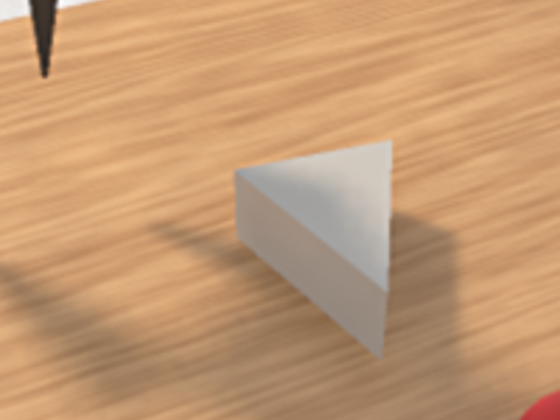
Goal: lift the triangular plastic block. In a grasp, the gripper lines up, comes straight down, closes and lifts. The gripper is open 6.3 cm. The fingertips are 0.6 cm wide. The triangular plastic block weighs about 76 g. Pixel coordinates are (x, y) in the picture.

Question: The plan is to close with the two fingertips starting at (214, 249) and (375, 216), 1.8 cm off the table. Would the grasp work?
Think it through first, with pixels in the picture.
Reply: Way in: a finger hits the triangular plastic block at (380, 189).
Answer: No.
